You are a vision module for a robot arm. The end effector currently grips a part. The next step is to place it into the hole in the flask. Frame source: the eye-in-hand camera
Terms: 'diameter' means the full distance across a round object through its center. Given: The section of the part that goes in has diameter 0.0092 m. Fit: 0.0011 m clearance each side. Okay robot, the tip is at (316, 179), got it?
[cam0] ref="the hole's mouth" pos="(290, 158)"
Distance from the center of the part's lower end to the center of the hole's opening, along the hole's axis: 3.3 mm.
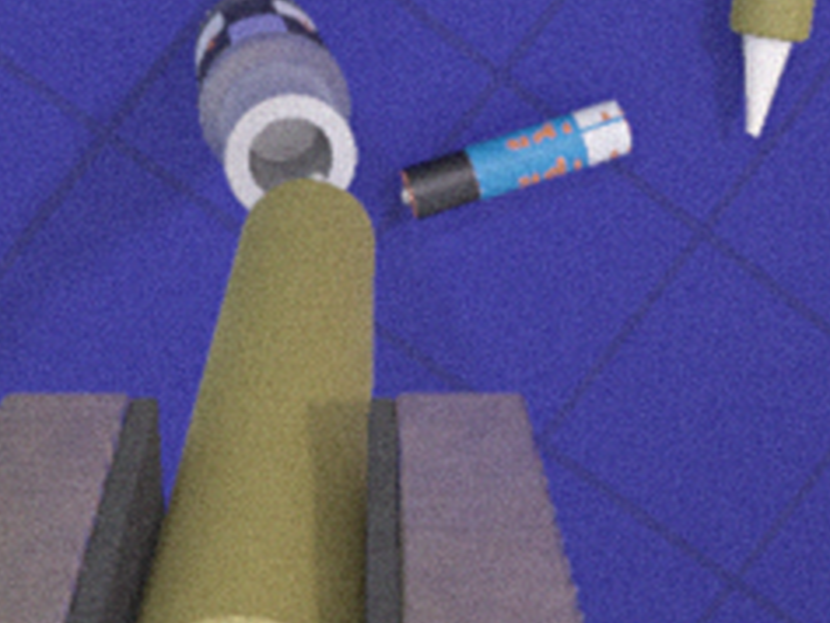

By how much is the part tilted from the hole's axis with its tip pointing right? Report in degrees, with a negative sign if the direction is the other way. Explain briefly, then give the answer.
Tip at (316, 179)
50 mm back along its center line: (290, 366)
If it were straight, that would be at (371, 331)
The difference has a component of 88.5 px left
At about 10.88 px/mm, that's 88.5 / 10.88 = 8.1 mm
Its rear end leans asin(8.1 / 50) = 9° that way, so its tip points right
=> +9
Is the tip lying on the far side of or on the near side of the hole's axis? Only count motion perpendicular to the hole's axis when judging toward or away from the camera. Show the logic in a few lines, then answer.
Tip at (316, 179), hole at (290, 158)
Gap along the axis ≈ 3.3 mm
Pushed straight in, it lands at (314, 172)
Its miss has a component of 20.5 px to the far side
Scale that way ≈ 7.33 px/mm
Offset = 20.5 / 7.33 = 2.8 mm
=> Far side
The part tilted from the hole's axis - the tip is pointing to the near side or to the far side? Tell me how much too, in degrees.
1° to the near side
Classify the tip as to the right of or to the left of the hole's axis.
Right
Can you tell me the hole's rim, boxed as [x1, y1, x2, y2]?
[247, 116, 333, 200]
